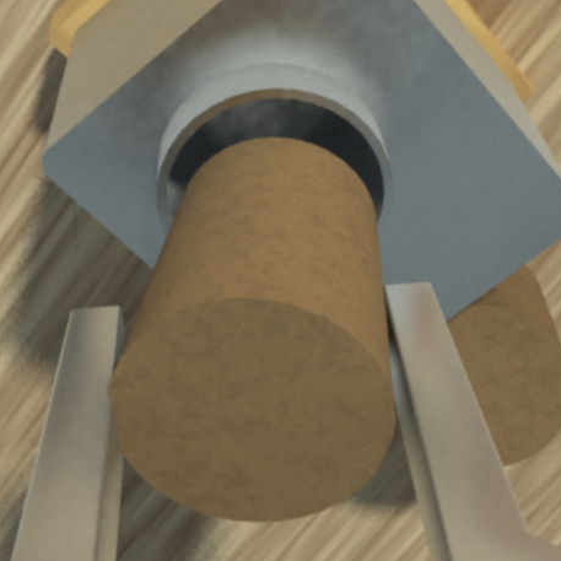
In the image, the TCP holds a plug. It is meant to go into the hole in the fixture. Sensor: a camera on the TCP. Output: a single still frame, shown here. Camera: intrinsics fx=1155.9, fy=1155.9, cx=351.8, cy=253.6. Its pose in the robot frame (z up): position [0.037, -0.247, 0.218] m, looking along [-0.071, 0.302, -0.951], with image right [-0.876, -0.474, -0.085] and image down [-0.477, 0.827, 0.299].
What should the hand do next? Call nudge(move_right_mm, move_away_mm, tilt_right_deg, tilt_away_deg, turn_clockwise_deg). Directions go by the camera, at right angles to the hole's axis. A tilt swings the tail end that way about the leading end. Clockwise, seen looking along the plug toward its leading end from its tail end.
nudge(0.2, -3.2, 7, 0, 0)
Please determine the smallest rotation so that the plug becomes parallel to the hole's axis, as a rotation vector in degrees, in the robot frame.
[3, -6, 2]
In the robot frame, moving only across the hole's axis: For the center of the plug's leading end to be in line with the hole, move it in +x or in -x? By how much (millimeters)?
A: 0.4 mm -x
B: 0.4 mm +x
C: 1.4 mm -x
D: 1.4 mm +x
D
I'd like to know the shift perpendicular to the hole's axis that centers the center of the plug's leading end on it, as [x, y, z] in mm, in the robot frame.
[1.4, -2.8, 0.8]
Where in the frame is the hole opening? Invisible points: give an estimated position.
(276, 198)
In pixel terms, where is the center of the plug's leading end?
(278, 226)
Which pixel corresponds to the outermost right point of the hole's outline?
(383, 186)
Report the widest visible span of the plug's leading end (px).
197 px
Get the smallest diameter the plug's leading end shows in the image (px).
169 px
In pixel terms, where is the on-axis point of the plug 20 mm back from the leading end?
(266, 311)
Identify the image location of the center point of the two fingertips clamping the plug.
(255, 329)
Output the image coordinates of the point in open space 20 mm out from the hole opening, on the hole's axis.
(286, 279)
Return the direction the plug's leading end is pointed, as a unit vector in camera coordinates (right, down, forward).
[0.01, -0.52, 0.85]
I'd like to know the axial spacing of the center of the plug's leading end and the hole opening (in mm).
1.8 mm
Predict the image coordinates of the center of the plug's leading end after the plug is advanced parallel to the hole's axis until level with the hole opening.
(277, 219)
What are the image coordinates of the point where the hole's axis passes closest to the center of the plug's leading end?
(277, 205)
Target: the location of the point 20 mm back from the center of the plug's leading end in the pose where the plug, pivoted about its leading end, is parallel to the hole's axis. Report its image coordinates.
(288, 310)
